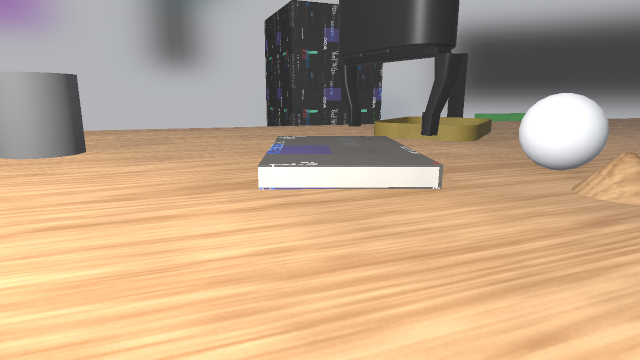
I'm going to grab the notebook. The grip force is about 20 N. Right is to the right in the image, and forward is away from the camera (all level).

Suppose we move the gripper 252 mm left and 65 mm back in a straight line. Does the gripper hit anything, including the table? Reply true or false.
true
